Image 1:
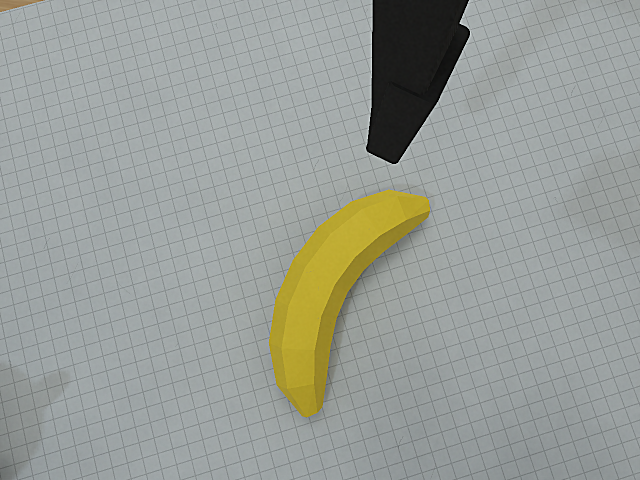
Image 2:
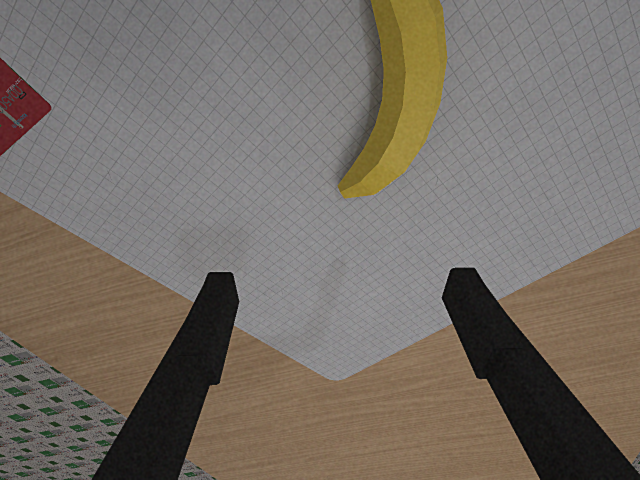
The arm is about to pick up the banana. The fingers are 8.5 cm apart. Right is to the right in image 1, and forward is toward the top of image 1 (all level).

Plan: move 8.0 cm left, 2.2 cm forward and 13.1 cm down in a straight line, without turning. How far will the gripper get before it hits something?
About 12.4 cm
